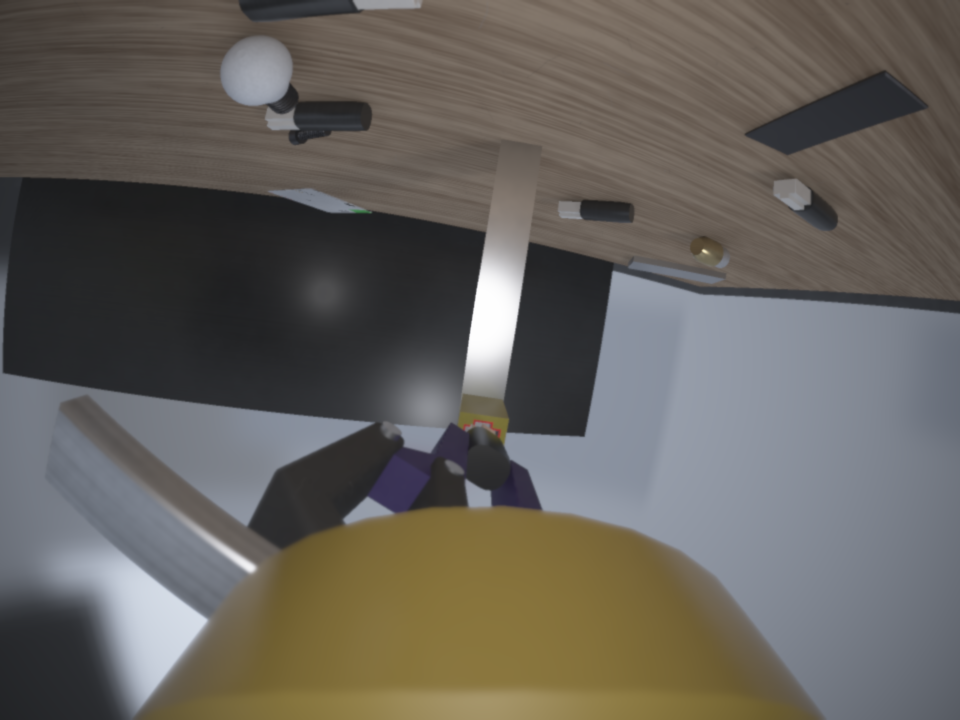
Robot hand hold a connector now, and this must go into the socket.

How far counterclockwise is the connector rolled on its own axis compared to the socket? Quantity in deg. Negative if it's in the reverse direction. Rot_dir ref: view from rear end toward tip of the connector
-25

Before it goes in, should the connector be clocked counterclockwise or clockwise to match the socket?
counterclockwise

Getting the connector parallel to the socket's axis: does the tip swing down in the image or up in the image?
up
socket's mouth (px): [480, 438]
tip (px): [480, 439]
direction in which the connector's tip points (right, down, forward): [-0.03, 0.00, 1.00]
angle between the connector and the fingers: 8 deg

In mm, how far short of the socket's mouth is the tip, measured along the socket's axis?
Hard to tell from nearly end-on: probably 0 to 17 mm. A side view would settle it.
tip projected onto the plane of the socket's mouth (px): [480, 438]
